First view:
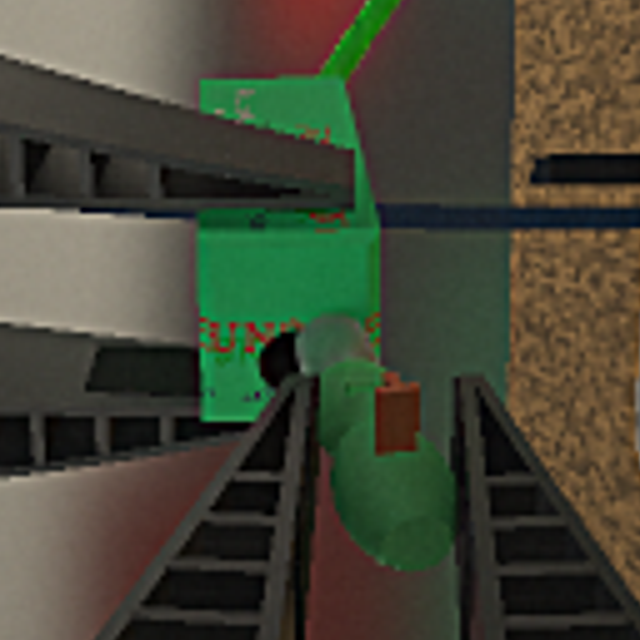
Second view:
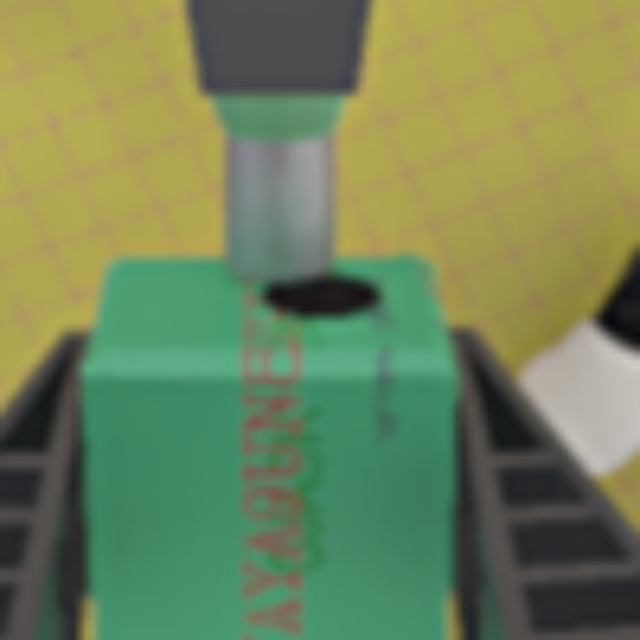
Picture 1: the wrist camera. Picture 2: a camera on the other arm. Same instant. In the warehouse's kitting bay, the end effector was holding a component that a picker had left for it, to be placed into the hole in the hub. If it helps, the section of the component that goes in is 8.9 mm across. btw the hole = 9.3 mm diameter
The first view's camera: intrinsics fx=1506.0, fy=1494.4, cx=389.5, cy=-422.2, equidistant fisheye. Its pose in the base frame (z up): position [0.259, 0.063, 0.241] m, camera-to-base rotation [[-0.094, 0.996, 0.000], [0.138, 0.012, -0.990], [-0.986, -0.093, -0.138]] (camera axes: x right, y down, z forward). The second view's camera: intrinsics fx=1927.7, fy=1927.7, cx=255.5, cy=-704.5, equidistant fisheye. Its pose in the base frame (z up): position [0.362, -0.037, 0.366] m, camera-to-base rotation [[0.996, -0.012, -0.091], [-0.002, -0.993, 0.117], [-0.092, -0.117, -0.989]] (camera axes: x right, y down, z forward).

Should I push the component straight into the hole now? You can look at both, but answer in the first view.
No. Tilt the component's tail end 7° left, pivoting on its leading end. Shift the component 4.1 mm left and 3.0 mm away from the camera. Then guide it straight in.
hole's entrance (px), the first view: x=298, y=363
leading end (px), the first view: x=330, y=343
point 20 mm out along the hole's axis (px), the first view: x=309, y=452
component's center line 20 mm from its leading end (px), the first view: x=367, y=429
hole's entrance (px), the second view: x=322, y=295
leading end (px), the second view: x=279, y=265
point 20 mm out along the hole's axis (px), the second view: x=322, y=63
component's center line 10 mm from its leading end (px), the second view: x=278, y=149
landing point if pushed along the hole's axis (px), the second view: x=279, y=277
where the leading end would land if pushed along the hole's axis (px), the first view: x=329, y=339

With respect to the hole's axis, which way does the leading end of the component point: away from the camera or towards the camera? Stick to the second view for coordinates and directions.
towards
